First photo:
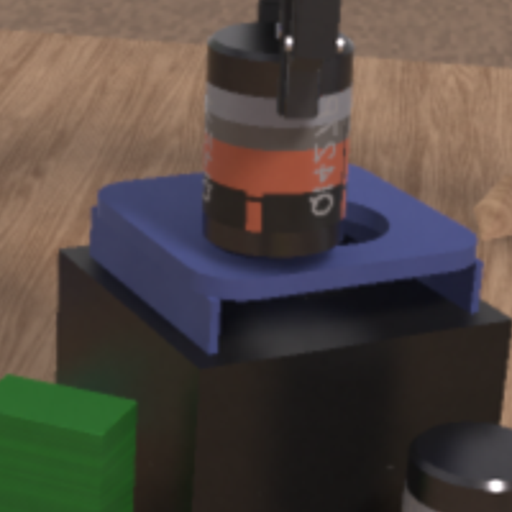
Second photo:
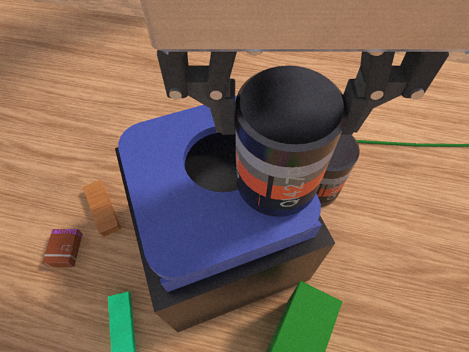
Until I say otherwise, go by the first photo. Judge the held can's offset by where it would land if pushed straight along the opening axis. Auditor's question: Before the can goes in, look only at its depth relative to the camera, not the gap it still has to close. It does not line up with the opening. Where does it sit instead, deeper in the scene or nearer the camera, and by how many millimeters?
Nearer the camera, 33.7 mm
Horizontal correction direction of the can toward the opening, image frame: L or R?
R
